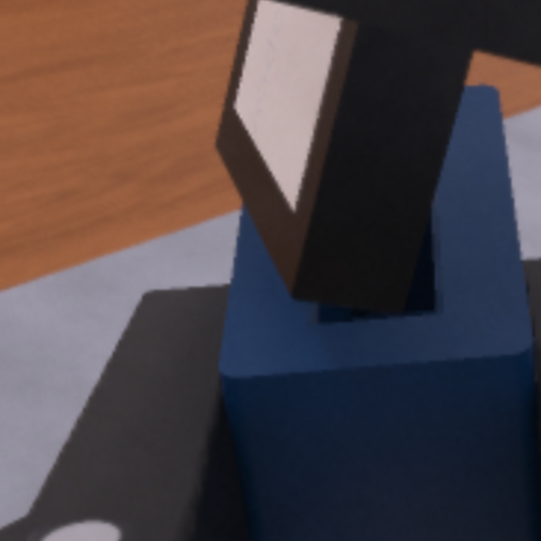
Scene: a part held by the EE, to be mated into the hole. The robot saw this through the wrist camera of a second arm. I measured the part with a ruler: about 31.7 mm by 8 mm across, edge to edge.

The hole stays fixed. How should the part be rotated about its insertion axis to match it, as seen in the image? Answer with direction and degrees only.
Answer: clockwise 14 degrees

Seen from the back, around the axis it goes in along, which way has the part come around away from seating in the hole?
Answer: Counterclockwise

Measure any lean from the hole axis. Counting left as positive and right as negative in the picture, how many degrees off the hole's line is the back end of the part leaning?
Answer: -20°

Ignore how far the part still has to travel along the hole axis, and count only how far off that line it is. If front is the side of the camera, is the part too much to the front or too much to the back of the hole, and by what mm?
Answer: Too much to the front, 8.2 mm.

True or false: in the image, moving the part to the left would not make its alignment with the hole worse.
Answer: False

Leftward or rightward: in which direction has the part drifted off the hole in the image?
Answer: Leftward

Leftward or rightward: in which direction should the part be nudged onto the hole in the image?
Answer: Rightward

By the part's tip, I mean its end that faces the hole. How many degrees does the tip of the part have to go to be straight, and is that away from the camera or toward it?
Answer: 9°, away from the camera

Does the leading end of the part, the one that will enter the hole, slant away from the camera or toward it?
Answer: toward
